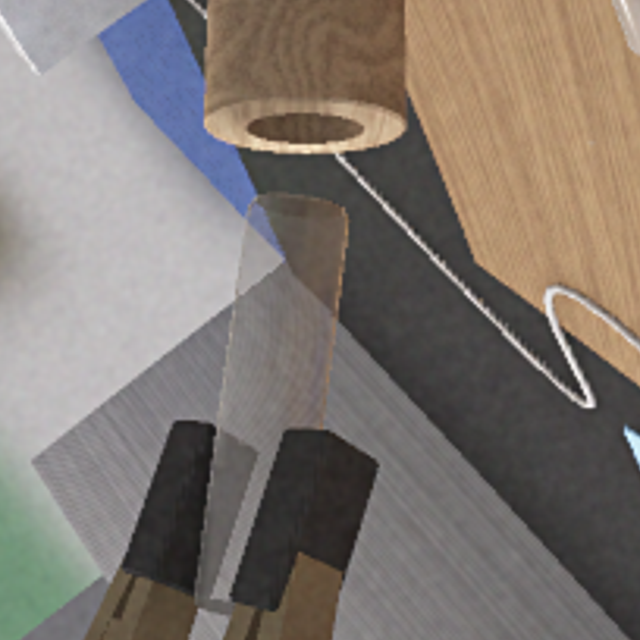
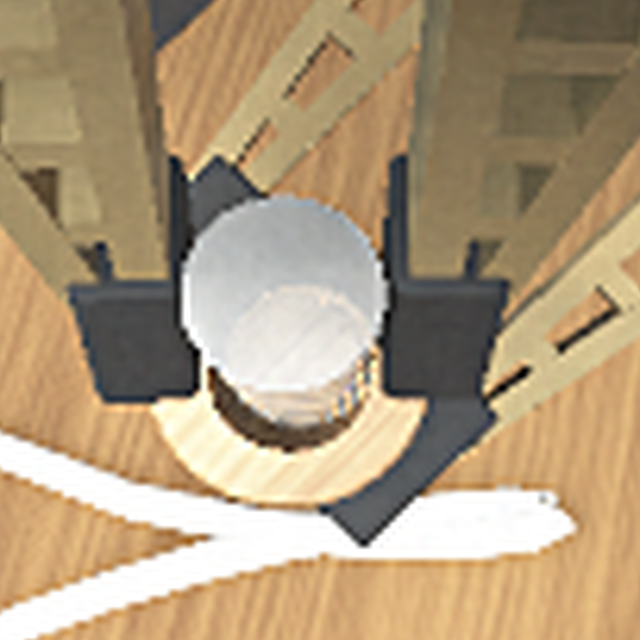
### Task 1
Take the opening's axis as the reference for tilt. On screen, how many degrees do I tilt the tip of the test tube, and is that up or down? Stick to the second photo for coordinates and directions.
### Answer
7°, up
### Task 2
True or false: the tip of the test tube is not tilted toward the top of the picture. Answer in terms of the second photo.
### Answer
True
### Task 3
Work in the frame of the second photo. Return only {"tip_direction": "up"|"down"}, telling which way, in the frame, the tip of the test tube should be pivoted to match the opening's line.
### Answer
{"tip_direction": "up"}
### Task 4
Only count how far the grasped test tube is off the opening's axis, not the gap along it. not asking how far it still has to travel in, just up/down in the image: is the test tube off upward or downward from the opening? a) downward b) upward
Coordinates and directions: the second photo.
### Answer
b
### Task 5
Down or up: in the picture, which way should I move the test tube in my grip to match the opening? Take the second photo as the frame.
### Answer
down
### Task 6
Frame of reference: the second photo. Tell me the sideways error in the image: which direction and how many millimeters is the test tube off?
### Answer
Right, 0.8 mm
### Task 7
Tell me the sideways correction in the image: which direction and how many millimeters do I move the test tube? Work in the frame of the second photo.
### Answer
Left, 0.8 mm
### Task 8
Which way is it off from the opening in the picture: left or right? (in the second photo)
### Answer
Right
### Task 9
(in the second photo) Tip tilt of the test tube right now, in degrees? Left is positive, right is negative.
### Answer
-3°
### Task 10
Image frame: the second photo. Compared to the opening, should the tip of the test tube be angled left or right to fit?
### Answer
Left.
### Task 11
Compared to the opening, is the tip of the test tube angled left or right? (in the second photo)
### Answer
Right.
